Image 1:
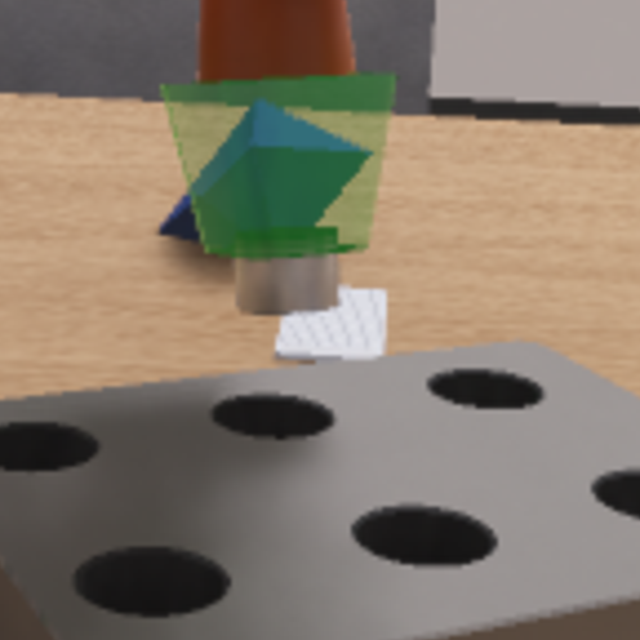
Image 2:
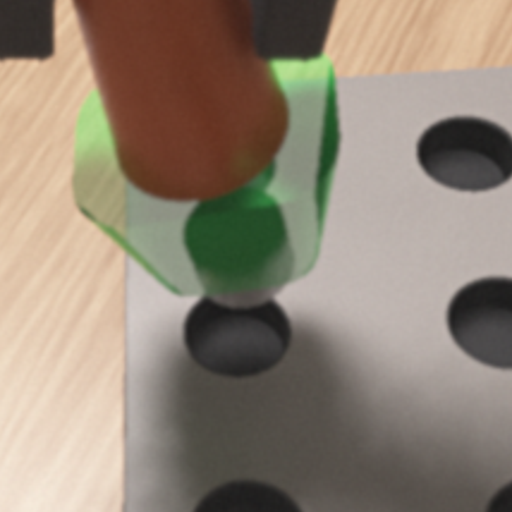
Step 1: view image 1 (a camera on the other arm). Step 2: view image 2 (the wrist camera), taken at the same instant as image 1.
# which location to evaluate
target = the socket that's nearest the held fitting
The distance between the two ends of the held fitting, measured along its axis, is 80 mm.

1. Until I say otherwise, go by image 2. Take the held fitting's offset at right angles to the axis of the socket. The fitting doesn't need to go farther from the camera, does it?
No, it doesn't.
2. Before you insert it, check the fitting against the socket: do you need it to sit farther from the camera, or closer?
Closer
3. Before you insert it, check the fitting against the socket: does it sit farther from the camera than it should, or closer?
Farther
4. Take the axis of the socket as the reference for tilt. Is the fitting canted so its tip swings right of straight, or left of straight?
Right
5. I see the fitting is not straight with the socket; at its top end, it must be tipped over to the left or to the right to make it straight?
It must be tipped to the right.
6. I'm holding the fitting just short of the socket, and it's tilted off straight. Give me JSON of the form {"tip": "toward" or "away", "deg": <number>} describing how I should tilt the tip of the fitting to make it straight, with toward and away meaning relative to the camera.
{"tip": "toward", "deg": 2}
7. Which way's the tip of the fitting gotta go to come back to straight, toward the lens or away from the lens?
Toward
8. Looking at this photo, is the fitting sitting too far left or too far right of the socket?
It's sitting too far right.
